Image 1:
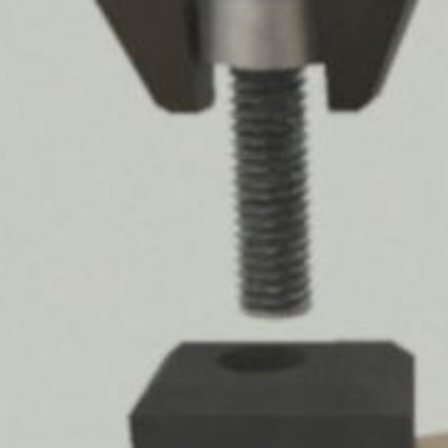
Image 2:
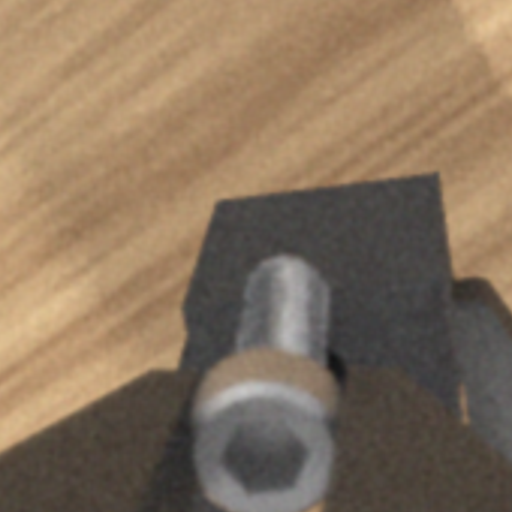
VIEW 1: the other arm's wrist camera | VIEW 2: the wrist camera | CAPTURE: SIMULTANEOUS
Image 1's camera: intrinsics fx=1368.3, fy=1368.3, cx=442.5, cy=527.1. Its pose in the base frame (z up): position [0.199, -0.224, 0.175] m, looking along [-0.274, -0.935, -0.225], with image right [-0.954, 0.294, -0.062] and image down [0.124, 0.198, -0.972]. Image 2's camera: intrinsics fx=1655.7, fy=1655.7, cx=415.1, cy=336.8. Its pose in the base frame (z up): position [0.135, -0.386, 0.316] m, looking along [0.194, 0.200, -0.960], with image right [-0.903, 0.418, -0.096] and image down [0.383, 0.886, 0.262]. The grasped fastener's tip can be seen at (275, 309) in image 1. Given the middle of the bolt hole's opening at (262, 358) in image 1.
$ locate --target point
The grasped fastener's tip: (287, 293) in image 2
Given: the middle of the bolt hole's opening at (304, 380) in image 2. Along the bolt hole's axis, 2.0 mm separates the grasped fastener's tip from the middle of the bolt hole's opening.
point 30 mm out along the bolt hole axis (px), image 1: (242, 25)
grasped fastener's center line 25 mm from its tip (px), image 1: (267, 50)
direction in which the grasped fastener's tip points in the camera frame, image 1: [-0.02, 0.91, 0.41]
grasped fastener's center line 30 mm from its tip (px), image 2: (265, 453)
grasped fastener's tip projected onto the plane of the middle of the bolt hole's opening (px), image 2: (288, 285)
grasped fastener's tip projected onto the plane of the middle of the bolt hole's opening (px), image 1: (276, 328)
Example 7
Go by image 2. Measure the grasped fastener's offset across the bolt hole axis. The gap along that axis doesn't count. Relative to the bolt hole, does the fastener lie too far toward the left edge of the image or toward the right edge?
It lies too far toward the left edge.
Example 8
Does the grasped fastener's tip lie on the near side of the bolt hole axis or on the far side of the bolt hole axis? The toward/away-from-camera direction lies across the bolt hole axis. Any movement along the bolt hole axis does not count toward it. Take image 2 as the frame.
near side
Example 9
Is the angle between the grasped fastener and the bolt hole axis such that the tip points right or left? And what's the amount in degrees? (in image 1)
left, 1°
